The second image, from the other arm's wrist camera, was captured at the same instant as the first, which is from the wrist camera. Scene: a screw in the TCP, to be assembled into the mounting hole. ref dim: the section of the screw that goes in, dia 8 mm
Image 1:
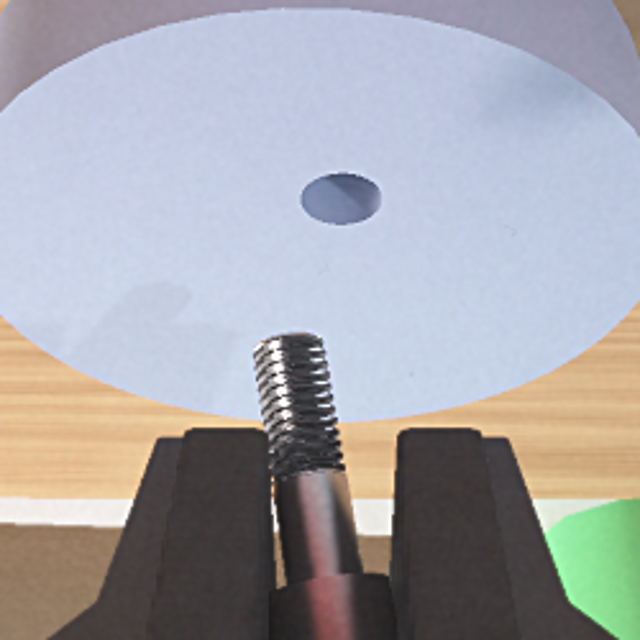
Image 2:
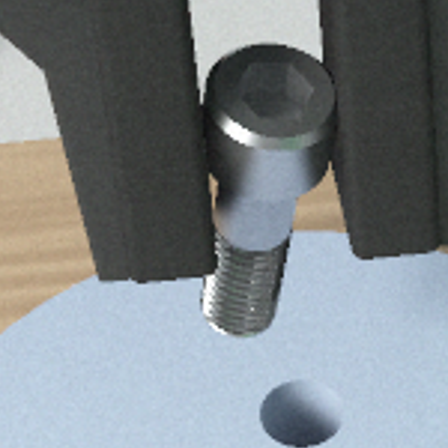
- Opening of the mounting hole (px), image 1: (341, 200)
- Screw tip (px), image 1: (288, 346)
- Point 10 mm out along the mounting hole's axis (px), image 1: (342, 272)
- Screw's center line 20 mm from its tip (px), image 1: (317, 528)
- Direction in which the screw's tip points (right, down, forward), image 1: [-0.16, -0.93, 0.33]
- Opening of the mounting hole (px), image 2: (302, 413)
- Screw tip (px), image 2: (238, 308)
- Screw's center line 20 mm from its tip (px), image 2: (258, 187)
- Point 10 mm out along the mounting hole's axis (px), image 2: (298, 357)
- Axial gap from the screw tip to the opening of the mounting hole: 19.2 mm
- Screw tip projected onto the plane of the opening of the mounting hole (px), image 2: (250, 420)
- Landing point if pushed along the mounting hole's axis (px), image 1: (291, 201)
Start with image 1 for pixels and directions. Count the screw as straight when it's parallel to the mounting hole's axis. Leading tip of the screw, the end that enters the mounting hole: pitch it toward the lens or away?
Away
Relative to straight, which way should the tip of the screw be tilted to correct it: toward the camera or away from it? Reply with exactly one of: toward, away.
away
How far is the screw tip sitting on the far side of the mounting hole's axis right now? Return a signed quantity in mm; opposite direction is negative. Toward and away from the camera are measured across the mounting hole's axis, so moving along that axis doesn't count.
0.3
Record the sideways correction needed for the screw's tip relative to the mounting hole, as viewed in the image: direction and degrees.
Right, 9°
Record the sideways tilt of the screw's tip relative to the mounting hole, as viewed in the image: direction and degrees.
Left, 9°
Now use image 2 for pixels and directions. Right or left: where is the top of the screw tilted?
right
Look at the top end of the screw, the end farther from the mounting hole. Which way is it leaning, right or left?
Right
